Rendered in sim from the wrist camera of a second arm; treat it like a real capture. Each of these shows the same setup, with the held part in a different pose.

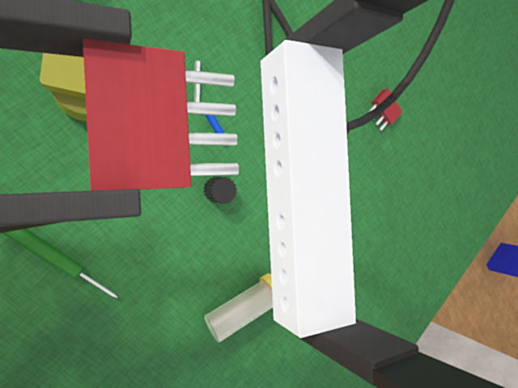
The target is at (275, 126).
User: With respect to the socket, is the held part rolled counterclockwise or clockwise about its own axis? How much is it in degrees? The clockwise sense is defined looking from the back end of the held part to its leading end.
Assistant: 0°
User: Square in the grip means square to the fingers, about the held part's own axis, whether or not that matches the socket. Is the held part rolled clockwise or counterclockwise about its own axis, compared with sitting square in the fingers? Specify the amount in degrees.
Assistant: 0°
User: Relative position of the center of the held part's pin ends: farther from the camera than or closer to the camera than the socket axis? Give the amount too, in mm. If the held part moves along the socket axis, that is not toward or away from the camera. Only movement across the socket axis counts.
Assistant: 0.0 mm
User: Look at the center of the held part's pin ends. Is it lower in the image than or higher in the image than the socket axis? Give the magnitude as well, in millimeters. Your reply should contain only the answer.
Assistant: 0.0 mm
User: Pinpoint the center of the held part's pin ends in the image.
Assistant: (234, 124)

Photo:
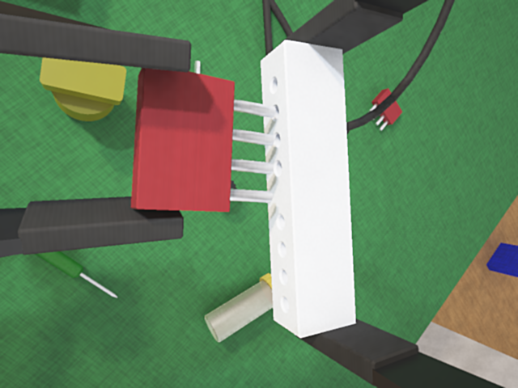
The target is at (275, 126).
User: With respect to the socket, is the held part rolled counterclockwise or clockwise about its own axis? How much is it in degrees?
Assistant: 1° counterclockwise
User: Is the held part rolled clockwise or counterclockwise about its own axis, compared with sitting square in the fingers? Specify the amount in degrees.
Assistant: 23° counterclockwise
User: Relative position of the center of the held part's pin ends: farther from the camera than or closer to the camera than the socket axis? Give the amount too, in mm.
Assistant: 3.0 mm closer
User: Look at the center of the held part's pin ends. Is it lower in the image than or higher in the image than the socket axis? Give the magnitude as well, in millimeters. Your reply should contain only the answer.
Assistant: 7.9 mm lower
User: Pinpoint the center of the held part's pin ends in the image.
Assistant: (271, 154)

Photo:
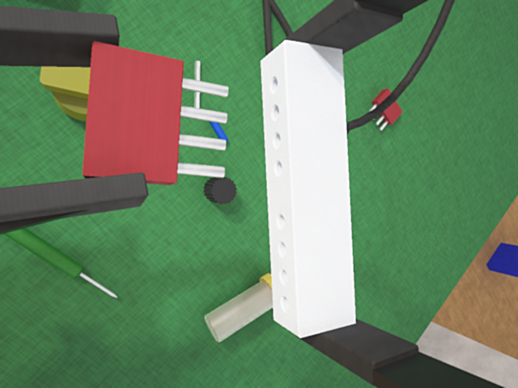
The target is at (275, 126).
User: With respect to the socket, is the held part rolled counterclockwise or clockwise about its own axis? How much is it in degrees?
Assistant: 2° counterclockwise
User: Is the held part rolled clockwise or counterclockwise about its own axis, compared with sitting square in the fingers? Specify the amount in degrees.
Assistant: 7° clockwise
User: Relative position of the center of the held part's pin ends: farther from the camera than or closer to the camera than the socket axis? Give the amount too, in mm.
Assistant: 7.6 mm farther
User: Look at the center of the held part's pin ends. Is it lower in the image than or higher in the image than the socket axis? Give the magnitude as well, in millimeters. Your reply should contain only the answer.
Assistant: 2.0 mm lower
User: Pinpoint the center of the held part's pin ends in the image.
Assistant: (224, 131)

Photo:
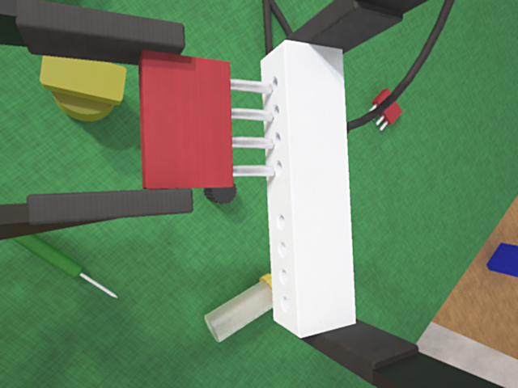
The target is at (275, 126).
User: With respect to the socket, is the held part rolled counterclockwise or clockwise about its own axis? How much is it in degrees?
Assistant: 1° clockwise
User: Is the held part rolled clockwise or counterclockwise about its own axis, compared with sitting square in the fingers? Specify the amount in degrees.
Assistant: 0°
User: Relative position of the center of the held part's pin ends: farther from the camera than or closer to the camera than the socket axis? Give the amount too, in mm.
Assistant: 1.8 mm farther
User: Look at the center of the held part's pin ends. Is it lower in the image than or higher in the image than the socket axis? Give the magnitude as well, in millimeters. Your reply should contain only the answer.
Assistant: 1.0 mm lower
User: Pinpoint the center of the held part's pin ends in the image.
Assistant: (271, 129)

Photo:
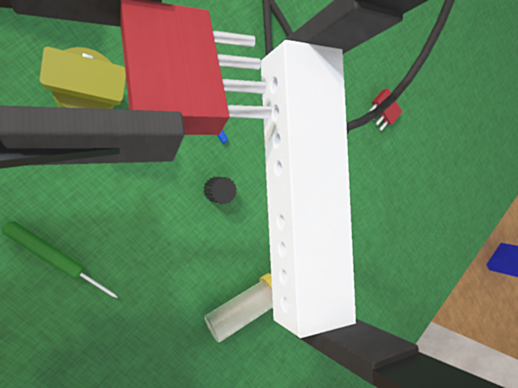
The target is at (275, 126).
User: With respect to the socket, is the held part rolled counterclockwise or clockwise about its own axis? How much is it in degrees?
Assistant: 19° counterclockwise
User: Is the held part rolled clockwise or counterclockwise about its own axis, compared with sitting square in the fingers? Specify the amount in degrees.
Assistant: 3° counterclockwise
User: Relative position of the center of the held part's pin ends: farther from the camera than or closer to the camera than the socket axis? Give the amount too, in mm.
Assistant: 4.5 mm farther
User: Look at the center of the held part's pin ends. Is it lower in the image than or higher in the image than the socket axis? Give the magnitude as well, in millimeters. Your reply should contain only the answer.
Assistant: 13.6 mm higher
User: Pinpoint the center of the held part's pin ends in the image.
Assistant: (261, 76)

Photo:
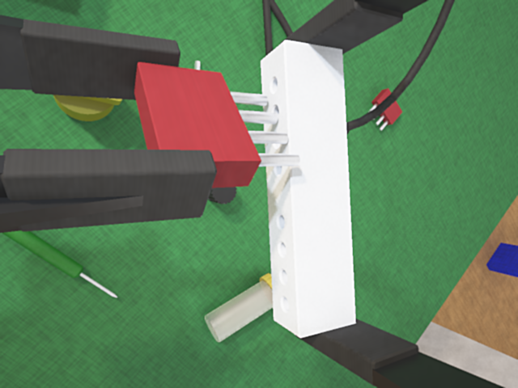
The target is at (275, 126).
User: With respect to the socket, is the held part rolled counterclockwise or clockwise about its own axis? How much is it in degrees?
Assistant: 37° counterclockwise
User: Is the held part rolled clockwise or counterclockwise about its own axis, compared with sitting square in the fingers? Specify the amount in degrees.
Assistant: 0°
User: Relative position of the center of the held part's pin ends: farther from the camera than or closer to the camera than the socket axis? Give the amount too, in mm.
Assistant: 3.7 mm closer
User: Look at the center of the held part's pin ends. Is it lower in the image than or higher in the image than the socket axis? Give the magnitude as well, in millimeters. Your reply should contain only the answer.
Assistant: 0.4 mm lower
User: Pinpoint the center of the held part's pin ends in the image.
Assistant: (279, 128)

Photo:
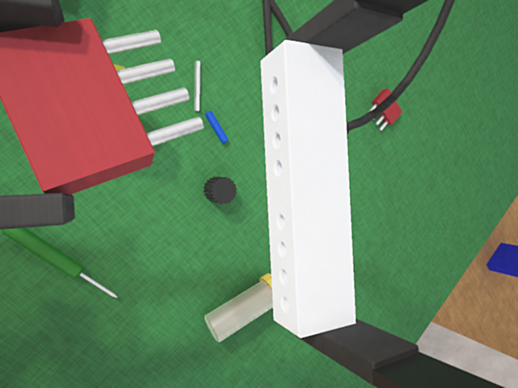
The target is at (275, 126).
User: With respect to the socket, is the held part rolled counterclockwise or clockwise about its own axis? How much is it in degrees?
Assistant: 13° counterclockwise
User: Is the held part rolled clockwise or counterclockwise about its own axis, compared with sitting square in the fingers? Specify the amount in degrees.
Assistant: 13° counterclockwise
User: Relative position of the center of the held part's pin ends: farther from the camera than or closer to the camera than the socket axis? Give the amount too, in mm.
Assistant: 0.9 mm closer
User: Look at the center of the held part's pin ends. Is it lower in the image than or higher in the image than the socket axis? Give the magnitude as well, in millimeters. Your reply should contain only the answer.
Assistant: 10.4 mm higher
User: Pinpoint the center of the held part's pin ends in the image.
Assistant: (179, 79)

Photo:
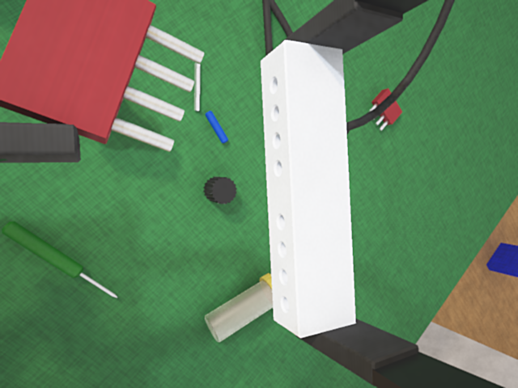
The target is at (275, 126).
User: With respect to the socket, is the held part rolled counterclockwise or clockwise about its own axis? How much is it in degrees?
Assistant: 0°
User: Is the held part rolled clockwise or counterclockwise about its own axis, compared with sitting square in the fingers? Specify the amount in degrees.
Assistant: 0°
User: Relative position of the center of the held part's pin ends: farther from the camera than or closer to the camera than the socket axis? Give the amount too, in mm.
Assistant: 1.3 mm closer
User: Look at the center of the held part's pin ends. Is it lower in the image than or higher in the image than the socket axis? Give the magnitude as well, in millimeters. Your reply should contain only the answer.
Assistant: 5.4 mm higher
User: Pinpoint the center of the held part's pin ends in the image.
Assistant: (186, 101)
